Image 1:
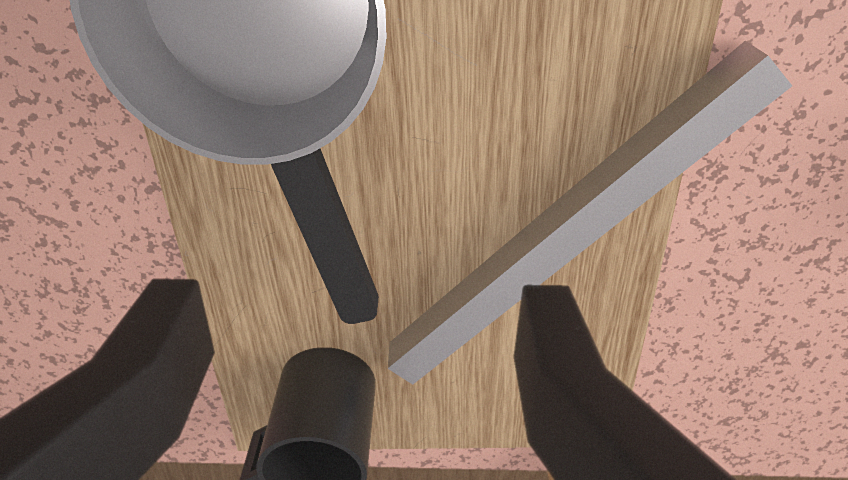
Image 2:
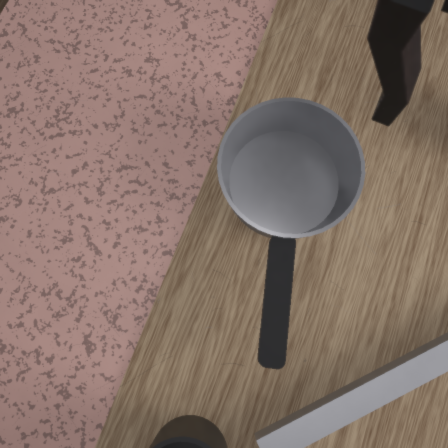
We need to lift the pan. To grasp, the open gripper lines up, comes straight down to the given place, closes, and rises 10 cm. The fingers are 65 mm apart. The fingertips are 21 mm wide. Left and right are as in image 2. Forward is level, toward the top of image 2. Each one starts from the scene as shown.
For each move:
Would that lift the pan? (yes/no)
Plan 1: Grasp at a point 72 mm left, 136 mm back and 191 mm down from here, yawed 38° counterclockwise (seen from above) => no
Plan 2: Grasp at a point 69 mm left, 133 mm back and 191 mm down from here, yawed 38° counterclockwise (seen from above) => no
